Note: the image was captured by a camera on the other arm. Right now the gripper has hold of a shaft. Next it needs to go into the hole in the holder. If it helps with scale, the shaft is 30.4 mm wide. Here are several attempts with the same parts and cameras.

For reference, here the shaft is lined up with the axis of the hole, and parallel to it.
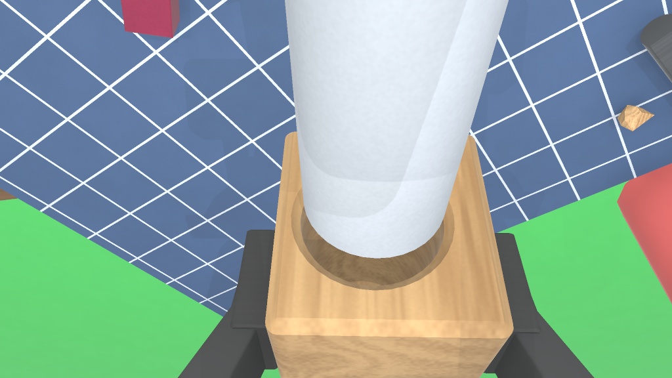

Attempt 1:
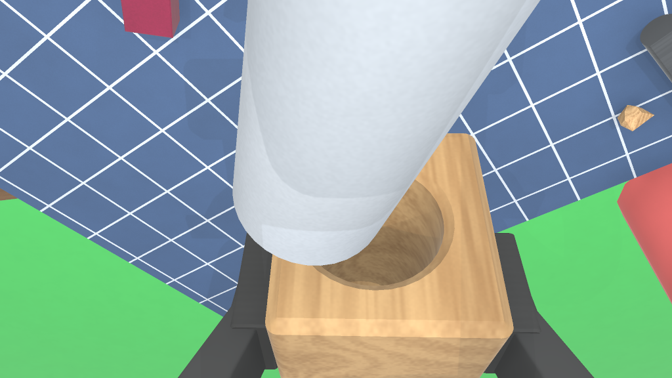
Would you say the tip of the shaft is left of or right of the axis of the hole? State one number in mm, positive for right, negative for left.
-13.0
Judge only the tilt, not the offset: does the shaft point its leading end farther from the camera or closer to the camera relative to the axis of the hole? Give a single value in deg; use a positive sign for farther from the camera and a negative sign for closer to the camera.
8
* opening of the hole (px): [372, 215]
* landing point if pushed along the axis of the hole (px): [313, 232]
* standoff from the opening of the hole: 14.6 mm
